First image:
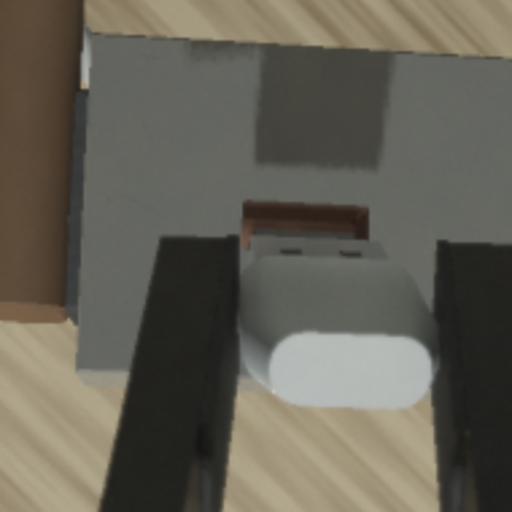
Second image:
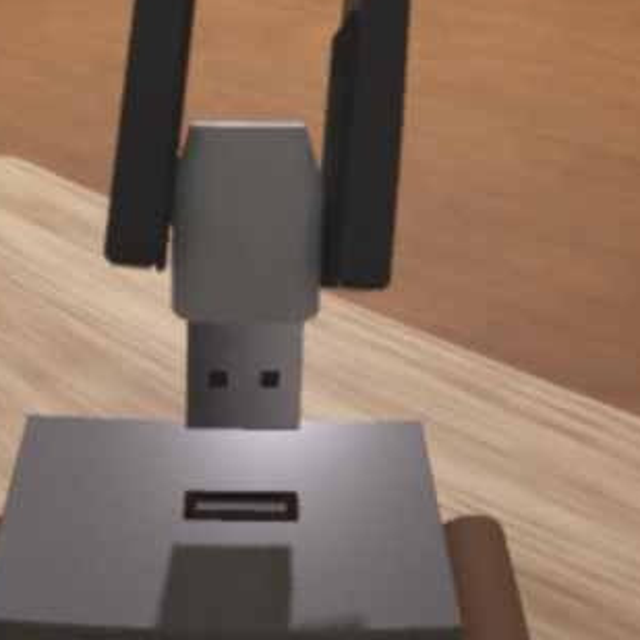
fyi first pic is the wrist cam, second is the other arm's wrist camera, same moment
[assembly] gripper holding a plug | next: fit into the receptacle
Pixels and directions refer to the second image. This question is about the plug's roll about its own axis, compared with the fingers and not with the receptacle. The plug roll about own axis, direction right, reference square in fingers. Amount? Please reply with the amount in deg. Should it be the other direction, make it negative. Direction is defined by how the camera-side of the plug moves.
-3
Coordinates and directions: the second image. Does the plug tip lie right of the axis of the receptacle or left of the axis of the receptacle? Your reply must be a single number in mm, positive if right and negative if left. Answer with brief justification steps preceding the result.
Tip at [242, 424], receptacle at [241, 506]
Gap along the axis ≈ 8.2 mm
Pushed straight in, it lands at [240, 480]
Its miss has a component of 1.8 px left
Scale that way ≈ 9.27 px/mm
Offset = 1.8 / 9.27 = 0.2 mm
Answer: -0.2
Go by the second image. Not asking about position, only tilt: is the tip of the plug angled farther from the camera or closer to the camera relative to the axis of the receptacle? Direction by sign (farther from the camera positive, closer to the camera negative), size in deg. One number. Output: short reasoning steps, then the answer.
If it were straight, the plug would be seen about 50° from end-on
It's seen about 71° from end-on
Its tail end leans 71 - 50 = 21° farther from the camera, so its tip points closer to the camera
Answer: -21
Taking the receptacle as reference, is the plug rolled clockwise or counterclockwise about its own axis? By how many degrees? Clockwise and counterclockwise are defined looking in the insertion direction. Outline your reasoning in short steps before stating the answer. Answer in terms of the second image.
Across its tip, its midline runs from [185, 423] to [299, 424]
Matched to the receptacle, that would run from [185, 423] to [299, 424]
So it's rolled about 0°
Answer: 0 degrees
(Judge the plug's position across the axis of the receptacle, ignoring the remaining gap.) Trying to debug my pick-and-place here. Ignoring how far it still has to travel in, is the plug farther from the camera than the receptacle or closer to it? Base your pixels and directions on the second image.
Farther
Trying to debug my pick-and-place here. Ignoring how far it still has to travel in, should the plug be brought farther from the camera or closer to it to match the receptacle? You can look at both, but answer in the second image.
Closer
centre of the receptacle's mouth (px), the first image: [305, 227]
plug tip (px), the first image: [314, 261]
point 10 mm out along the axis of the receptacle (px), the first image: [316, 213]
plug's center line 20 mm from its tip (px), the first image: [335, 324]
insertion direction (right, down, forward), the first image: [-0.10, 0.08, 0.99]
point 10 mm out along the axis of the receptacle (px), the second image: [243, 436]
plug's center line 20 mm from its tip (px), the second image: [246, 239]
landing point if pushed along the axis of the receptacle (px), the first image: [305, 271]
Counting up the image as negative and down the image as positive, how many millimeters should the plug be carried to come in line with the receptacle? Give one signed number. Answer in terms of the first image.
-4.2 mm
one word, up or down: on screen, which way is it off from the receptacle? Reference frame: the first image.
down
